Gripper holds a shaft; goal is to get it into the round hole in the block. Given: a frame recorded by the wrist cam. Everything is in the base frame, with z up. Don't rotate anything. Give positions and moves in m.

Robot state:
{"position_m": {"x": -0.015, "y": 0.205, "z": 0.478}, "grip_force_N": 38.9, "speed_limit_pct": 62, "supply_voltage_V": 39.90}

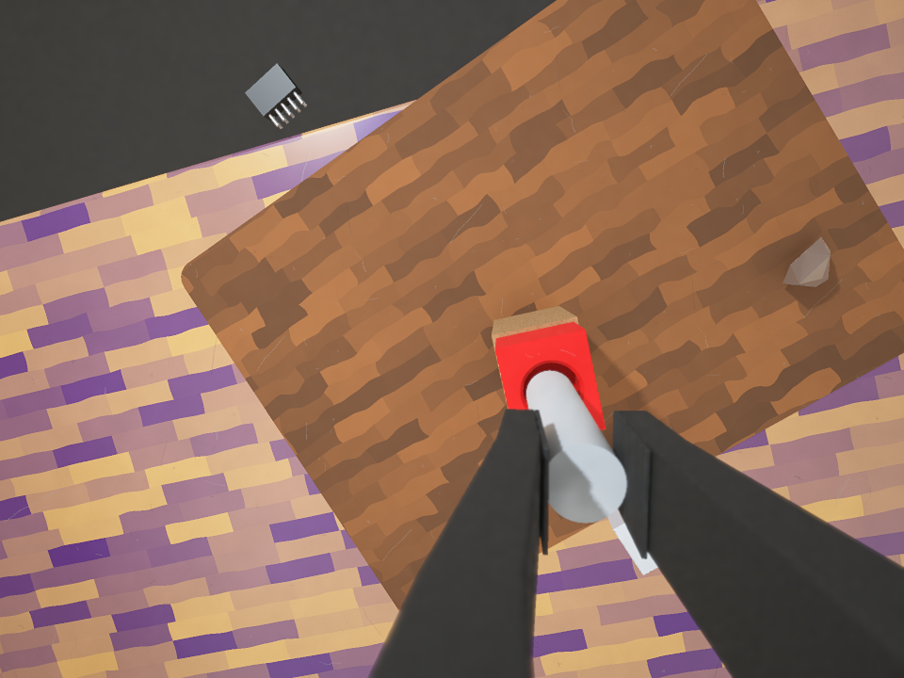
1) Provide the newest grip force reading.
38.9 N
